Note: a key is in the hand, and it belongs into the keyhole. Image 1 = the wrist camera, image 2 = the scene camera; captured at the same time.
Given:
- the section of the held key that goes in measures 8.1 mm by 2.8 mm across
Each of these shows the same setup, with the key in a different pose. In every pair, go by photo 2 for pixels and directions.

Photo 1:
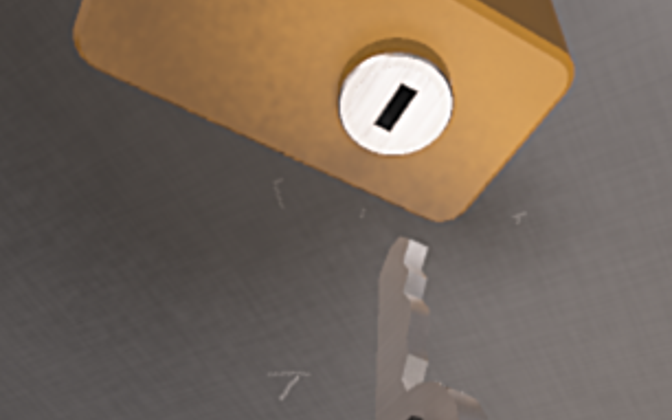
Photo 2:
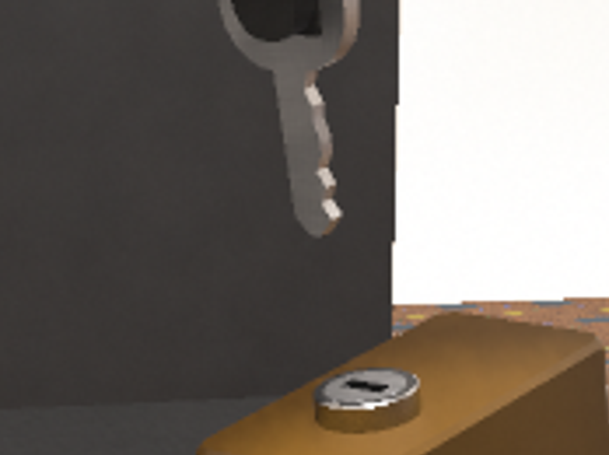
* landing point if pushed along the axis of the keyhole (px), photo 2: [341, 388]
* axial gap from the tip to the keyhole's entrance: 28 mm

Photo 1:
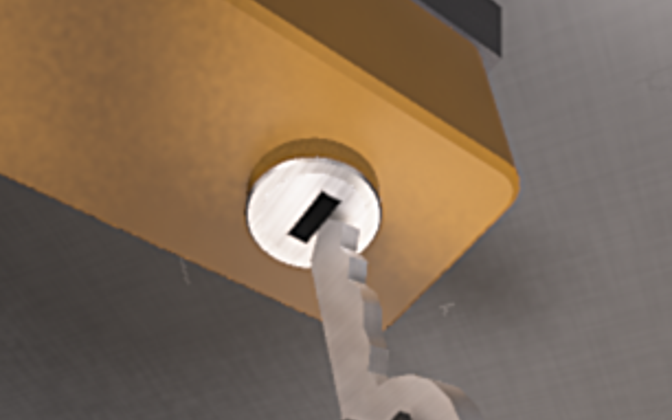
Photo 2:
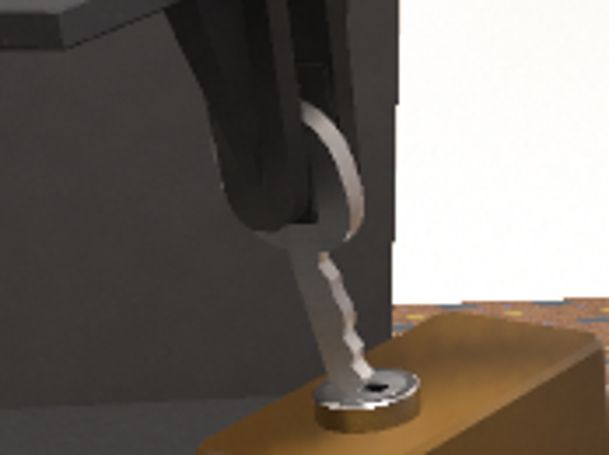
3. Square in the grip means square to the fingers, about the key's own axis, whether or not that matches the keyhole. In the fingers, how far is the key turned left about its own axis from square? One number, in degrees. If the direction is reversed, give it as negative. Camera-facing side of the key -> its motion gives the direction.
6
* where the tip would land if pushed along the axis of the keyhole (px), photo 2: [356, 392]
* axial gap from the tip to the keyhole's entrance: 0 mm

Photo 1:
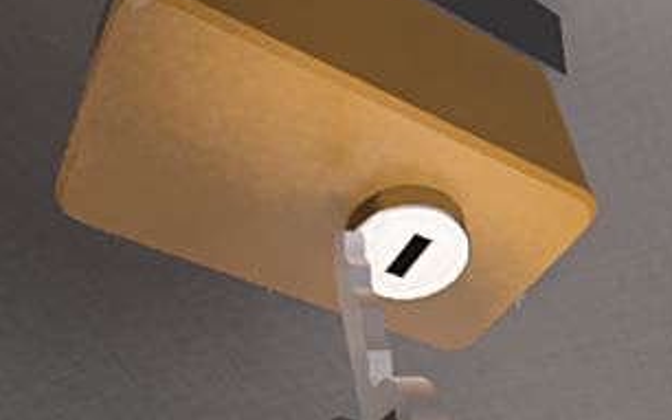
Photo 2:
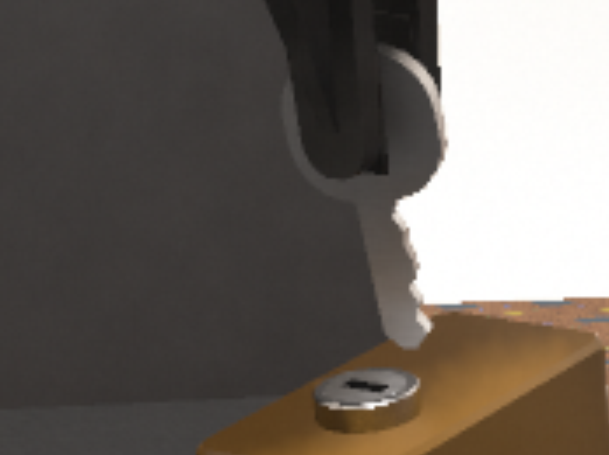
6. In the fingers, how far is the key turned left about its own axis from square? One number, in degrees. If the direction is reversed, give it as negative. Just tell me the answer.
-19
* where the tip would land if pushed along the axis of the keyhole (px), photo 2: [415, 364]
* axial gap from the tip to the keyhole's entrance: 4 mm

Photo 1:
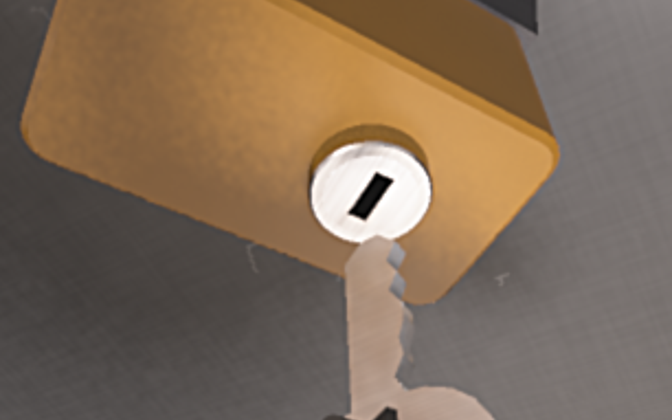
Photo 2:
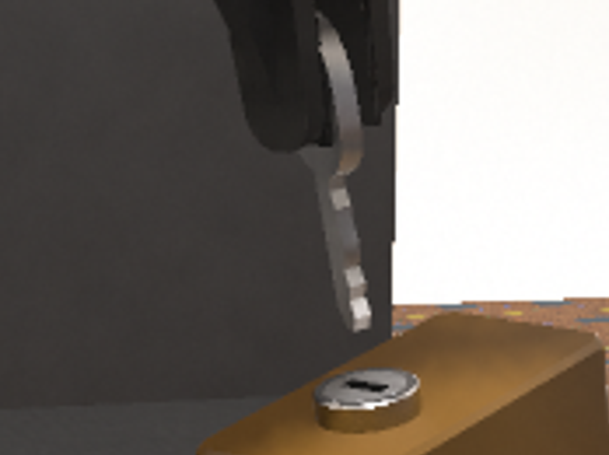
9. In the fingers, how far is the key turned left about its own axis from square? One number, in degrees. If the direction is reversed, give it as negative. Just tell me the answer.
28
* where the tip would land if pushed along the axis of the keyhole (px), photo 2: [365, 386]
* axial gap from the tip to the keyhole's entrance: 11 mm
